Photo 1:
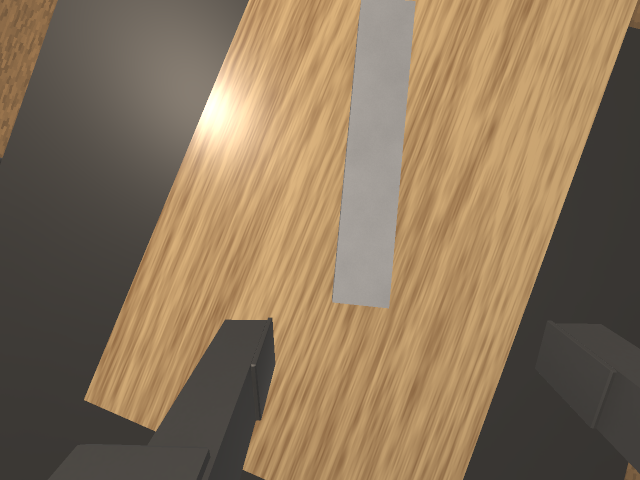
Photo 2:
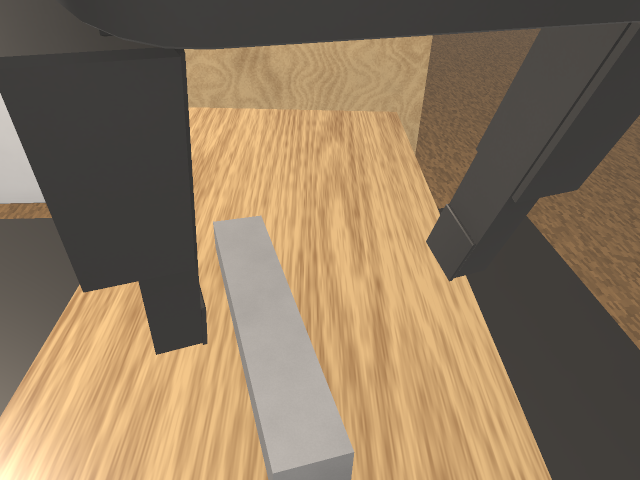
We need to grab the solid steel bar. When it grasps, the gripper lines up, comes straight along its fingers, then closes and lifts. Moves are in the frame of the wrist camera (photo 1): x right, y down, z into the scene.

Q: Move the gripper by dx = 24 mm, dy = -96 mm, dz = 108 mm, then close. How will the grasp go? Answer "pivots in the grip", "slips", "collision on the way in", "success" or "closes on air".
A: success

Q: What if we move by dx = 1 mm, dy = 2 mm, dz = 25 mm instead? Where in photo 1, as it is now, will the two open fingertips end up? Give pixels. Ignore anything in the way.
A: [286, 326] and [497, 328]

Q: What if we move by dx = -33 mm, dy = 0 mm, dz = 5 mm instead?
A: [180, 336] and [431, 339]

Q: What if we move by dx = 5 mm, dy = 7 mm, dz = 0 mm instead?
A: [289, 363] and [556, 367]
